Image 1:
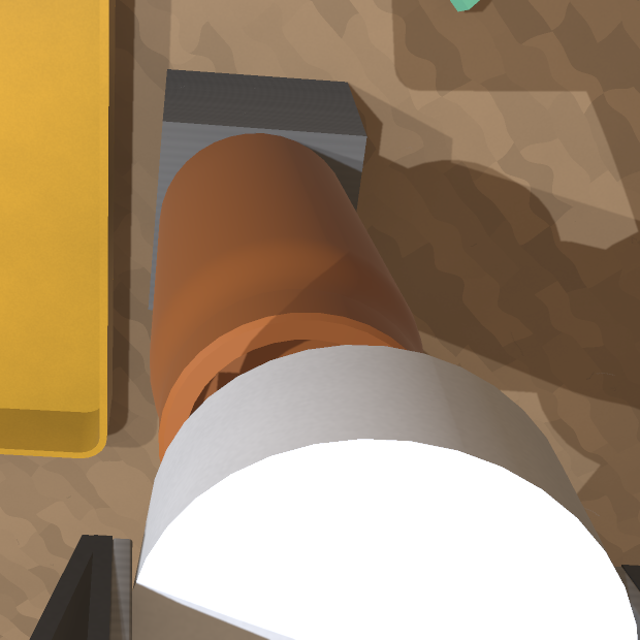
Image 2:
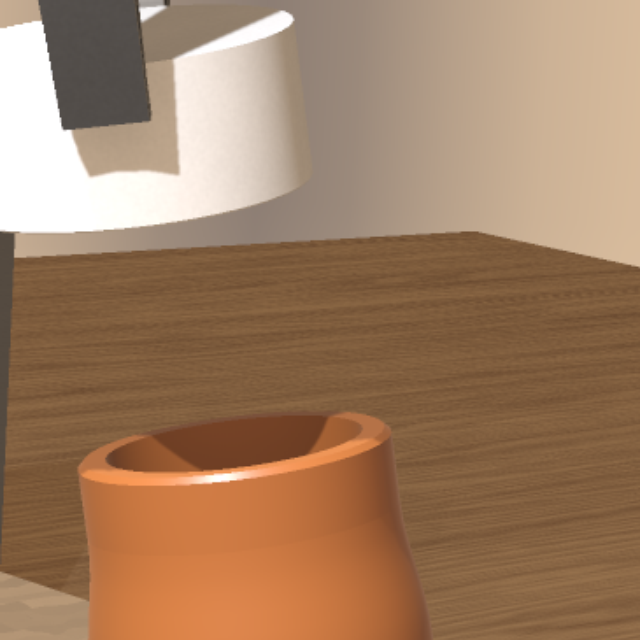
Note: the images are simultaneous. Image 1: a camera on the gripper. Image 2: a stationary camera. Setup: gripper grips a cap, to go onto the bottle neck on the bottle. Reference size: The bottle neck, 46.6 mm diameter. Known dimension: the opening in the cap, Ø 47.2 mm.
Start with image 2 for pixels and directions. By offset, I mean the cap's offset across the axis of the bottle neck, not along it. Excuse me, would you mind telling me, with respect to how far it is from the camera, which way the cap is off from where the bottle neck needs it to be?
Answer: Too far from the camera
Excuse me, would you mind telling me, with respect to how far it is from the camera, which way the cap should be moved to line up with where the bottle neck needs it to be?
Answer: Nearer the camera
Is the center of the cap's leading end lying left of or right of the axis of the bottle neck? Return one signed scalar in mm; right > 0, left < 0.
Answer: -9.3
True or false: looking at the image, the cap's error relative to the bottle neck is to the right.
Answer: False
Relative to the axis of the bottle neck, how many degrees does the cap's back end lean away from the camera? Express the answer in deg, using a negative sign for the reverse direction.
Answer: -4
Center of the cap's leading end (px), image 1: [355, 535]
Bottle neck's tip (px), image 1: [301, 448]
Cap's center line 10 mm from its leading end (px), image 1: [362, 585]
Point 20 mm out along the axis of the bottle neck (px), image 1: [316, 517]
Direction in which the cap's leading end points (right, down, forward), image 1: [0.14, -0.30, 0.94]
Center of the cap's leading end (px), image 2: [136, 192]
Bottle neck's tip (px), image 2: [234, 443]
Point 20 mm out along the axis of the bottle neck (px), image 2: [217, 311]
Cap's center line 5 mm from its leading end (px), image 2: [132, 159]
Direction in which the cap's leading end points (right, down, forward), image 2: [0.08, 0.95, 0.30]
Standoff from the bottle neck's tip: 38.6 mm
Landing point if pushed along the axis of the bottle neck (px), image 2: [171, 448]
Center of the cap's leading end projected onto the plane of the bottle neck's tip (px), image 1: [317, 396]
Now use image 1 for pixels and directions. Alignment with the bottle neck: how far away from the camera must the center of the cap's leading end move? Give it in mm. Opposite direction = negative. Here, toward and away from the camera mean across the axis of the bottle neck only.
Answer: 8.5
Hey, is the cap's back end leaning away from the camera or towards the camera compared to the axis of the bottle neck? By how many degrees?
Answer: 1 degree towards
